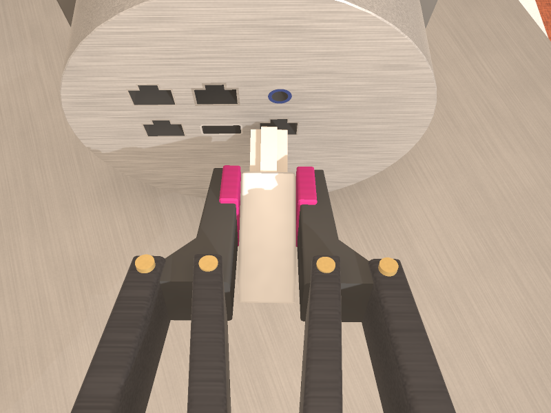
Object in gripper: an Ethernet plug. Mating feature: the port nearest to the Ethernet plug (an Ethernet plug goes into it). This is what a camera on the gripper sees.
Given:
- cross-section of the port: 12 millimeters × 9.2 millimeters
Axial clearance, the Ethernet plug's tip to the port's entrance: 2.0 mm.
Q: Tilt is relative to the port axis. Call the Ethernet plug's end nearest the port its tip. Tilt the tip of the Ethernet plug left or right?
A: Left
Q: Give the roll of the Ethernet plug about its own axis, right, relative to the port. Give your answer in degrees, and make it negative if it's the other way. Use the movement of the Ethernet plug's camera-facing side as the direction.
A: 0
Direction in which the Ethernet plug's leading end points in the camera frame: [0.01, -0.97, 0.23]
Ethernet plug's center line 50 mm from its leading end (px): (266, 290)
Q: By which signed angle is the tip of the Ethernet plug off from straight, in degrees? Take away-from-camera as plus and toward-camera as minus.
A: -10°
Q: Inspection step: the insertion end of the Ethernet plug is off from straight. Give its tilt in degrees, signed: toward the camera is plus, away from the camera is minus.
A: 10°
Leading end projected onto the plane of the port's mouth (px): (269, 127)
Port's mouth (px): (278, 128)
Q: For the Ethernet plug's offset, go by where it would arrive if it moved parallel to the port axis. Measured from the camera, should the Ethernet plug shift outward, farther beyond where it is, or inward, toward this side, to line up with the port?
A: Outward
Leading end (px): (269, 132)
